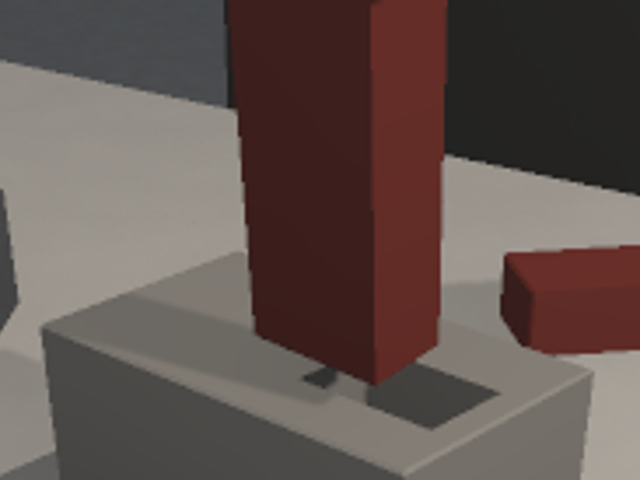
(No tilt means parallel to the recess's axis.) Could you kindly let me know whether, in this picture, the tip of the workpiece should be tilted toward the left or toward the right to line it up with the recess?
The tip should be tilted toward the left.
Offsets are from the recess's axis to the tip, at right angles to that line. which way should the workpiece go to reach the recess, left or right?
right
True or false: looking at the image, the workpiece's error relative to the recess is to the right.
False
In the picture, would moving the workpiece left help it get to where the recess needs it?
No
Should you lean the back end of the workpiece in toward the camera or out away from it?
away
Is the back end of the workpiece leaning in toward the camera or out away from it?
toward
